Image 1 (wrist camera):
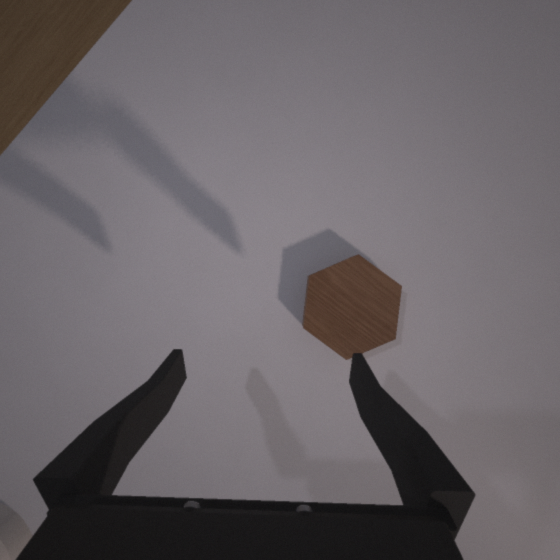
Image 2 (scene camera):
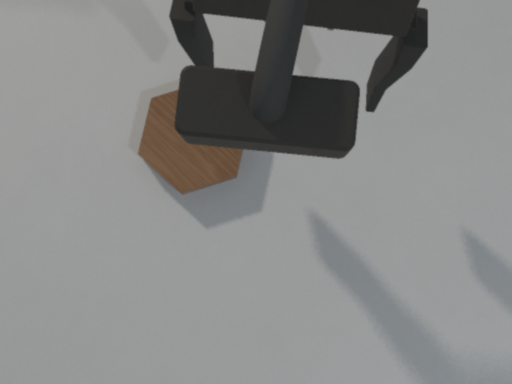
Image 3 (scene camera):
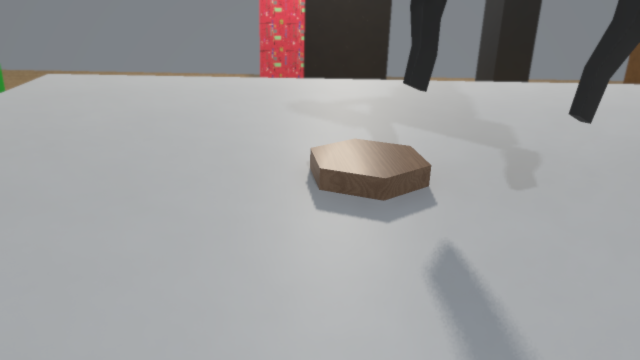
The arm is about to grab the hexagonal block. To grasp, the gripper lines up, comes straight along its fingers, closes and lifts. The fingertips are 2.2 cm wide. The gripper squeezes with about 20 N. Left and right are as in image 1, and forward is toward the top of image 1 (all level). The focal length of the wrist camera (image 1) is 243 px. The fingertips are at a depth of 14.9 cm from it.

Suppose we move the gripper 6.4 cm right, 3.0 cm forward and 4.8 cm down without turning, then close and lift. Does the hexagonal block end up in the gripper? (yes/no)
yes
